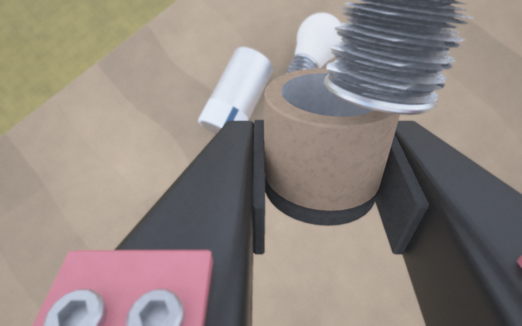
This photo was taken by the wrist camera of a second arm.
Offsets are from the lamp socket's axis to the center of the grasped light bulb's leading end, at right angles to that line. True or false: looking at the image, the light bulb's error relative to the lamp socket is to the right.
True
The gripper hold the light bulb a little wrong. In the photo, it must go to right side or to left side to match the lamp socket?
Left side
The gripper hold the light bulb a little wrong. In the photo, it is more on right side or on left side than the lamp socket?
Right side
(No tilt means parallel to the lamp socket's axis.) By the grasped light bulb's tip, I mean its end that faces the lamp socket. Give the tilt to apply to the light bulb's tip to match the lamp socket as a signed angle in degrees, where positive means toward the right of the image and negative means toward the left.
+5°
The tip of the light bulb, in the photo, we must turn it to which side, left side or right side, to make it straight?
right
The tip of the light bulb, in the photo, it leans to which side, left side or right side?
left
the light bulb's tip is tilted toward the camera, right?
yes
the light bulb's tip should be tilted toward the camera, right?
no
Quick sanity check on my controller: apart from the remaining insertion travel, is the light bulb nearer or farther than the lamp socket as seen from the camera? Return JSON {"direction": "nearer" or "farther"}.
{"direction": "nearer"}
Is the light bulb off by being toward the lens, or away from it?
Toward the lens, 8.0 mm.
